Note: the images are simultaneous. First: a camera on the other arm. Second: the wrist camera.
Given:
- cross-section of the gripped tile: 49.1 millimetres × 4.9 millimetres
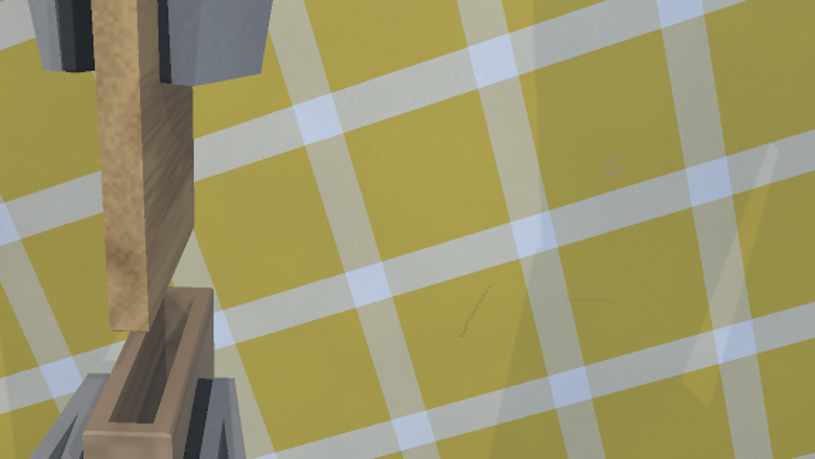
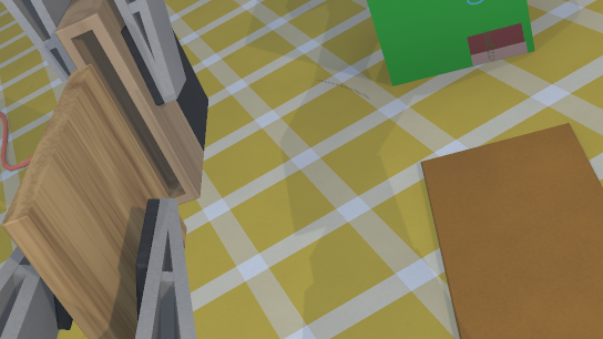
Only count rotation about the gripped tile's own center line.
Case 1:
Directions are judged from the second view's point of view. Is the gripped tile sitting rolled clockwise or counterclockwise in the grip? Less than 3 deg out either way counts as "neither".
Counterclockwise
